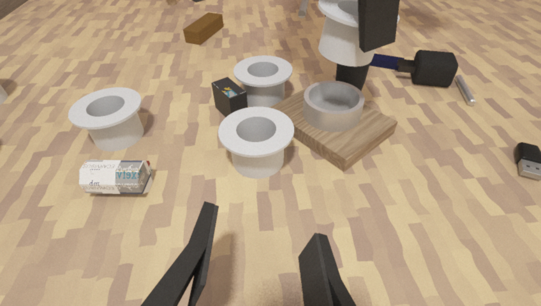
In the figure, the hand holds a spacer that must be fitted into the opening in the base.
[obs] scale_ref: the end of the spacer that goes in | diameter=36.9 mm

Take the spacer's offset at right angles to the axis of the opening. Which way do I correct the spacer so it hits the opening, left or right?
left
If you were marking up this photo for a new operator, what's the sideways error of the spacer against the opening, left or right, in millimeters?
Right, 3.1 mm
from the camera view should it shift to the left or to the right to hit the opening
to the left
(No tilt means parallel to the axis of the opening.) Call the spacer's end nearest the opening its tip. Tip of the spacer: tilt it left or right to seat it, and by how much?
Right by 8°
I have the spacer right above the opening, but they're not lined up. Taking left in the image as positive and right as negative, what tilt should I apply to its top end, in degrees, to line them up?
8°
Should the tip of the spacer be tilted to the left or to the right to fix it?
The tip should be tilted to the right.
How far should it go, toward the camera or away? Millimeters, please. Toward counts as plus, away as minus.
+5.1 mm
